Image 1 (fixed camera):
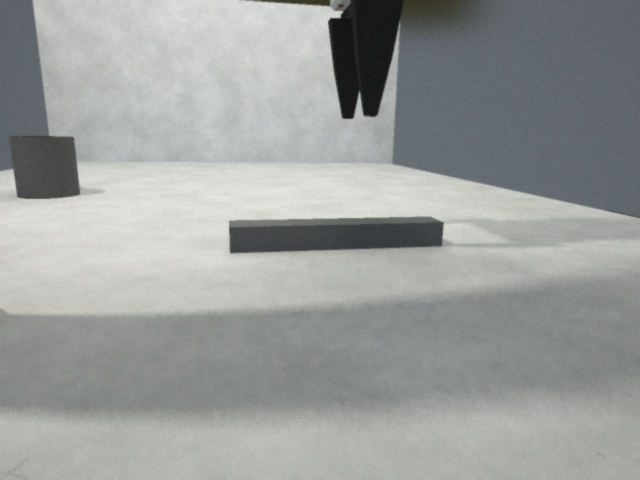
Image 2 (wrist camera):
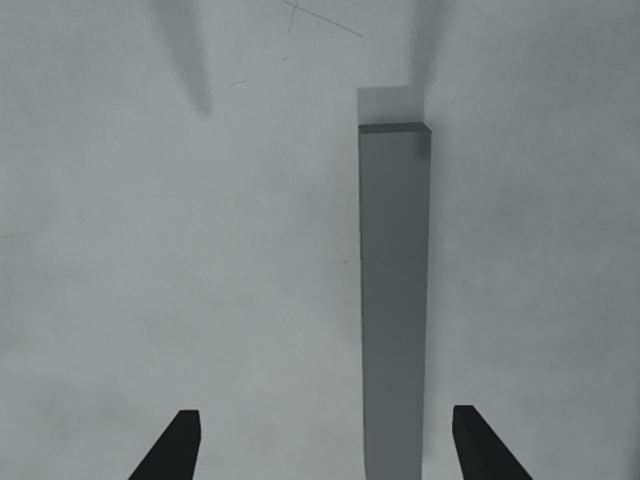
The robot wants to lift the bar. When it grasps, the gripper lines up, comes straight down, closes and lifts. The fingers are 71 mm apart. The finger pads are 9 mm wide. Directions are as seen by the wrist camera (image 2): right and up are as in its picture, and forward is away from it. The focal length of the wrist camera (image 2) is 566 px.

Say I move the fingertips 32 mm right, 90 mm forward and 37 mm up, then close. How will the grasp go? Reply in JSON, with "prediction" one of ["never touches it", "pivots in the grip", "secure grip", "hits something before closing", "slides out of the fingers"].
{"prediction": "secure grip"}
